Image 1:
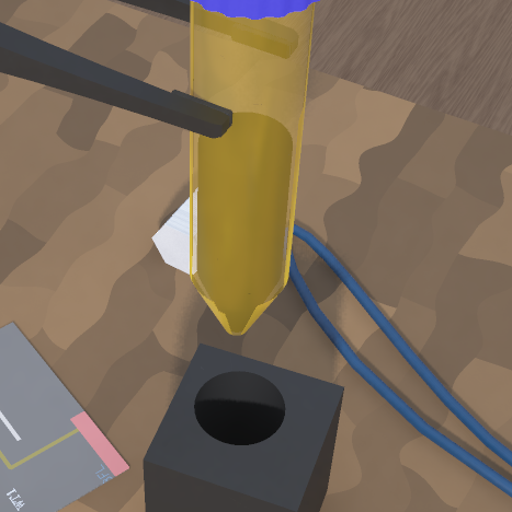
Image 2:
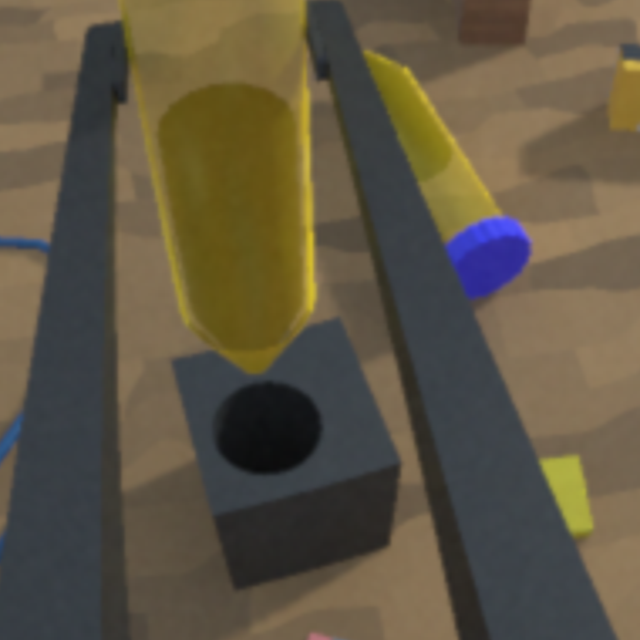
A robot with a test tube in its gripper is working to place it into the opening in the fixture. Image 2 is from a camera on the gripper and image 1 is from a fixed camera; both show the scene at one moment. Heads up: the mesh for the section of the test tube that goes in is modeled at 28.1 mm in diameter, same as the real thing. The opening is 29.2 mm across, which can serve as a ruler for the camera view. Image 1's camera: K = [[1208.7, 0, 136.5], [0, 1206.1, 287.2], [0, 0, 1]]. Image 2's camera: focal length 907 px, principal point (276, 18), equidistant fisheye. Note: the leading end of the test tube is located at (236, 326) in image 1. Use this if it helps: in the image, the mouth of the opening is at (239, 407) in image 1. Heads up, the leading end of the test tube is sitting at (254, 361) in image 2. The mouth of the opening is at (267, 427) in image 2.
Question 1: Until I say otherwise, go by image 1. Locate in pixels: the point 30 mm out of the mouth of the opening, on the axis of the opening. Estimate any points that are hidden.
(243, 349)
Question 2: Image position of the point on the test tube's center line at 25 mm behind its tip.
(239, 270)
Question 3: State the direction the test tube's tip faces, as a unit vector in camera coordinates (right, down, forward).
[0.03, 0.66, 0.75]
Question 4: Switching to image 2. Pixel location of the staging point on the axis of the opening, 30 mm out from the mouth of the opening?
(259, 368)
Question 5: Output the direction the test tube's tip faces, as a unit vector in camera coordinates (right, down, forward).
[0.05, 0.81, 0.58]
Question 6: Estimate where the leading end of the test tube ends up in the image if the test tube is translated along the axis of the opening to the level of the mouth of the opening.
(264, 437)
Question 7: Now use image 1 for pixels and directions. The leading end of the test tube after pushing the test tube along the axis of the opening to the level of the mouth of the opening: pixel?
(232, 401)
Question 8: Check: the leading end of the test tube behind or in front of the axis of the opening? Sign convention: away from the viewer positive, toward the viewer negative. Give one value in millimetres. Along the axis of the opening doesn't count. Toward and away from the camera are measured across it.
2.2
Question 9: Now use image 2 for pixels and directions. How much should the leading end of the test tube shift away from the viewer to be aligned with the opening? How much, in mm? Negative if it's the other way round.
3.1
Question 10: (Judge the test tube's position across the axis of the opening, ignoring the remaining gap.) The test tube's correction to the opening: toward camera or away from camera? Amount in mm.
Away from camera, 3.1 mm.
